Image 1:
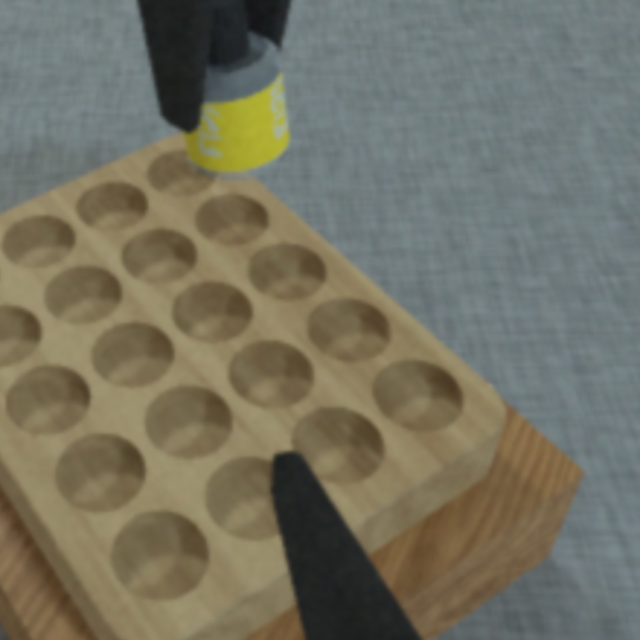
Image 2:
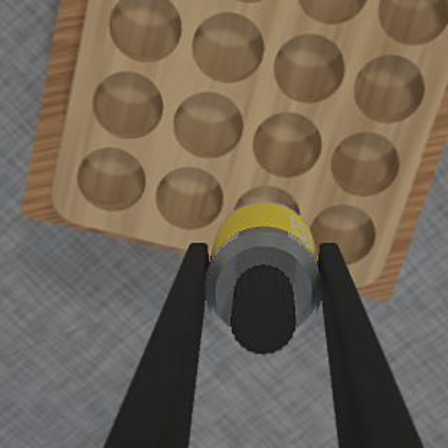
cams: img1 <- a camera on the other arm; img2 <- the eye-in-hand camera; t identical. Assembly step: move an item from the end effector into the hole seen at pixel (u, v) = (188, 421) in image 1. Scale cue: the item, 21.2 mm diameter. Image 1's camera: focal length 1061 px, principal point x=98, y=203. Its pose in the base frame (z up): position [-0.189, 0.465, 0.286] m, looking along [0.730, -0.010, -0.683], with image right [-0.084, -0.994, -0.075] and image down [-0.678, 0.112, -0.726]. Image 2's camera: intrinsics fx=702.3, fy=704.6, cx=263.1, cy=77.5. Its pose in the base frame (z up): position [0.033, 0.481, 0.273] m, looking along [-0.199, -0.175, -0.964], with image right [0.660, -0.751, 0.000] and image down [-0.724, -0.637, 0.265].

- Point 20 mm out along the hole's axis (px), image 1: x=187, y=371
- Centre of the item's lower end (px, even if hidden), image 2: x=263, y=247
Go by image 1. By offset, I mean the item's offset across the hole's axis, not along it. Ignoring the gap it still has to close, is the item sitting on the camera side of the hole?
No
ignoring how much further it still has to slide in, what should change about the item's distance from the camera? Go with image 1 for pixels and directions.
make it closer
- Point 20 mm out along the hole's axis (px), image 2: x=202, y=148
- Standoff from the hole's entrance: 76 mm
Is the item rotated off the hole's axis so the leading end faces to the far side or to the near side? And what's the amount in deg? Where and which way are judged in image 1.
7 degrees to the near side
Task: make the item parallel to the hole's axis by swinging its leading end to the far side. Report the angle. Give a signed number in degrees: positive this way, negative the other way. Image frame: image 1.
7
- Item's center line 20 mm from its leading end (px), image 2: x=263, y=282
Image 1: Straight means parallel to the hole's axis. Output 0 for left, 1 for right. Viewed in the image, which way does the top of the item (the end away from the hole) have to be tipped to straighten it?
1
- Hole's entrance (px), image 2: x=208, y=125
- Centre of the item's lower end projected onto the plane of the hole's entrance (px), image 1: x=235, y=379
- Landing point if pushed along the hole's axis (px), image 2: x=263, y=127
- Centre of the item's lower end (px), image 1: x=239, y=156
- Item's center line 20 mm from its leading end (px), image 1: x=226, y=74
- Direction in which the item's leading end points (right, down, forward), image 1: [0.21, 0.79, 0.58]
